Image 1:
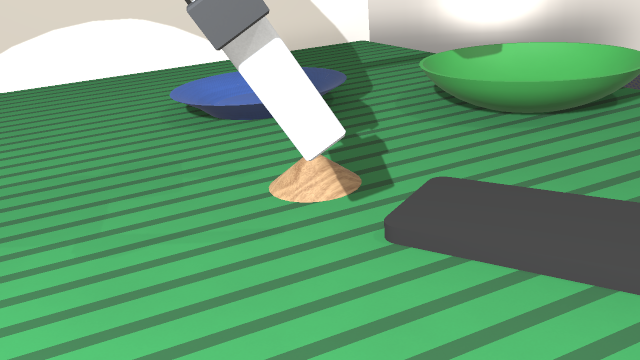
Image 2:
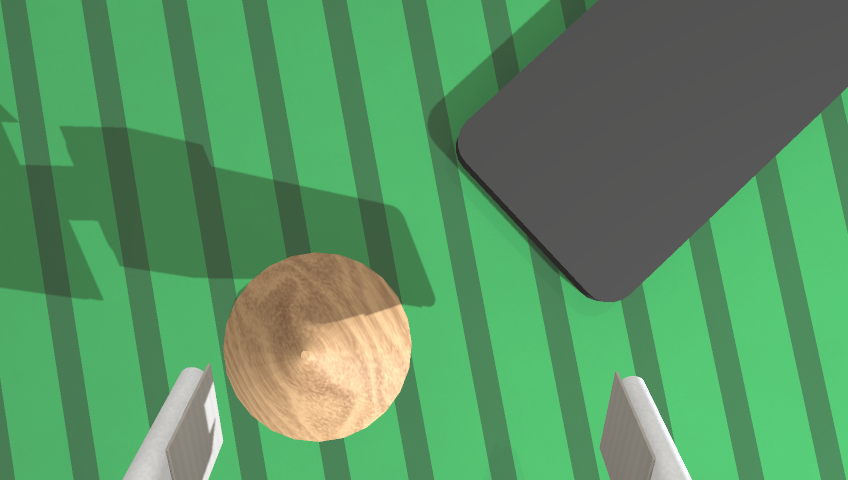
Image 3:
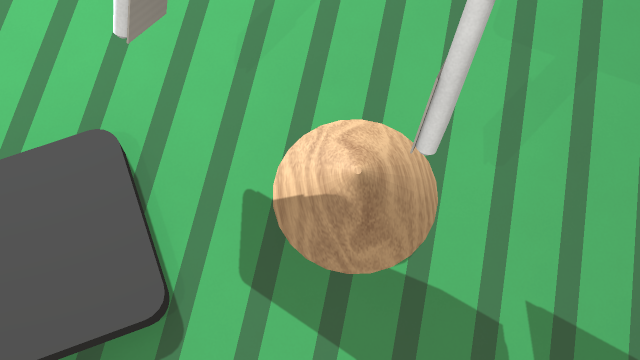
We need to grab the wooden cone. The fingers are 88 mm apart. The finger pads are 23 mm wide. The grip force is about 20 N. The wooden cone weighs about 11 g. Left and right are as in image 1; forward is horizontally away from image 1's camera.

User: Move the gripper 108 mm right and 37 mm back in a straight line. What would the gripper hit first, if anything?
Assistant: Nothing
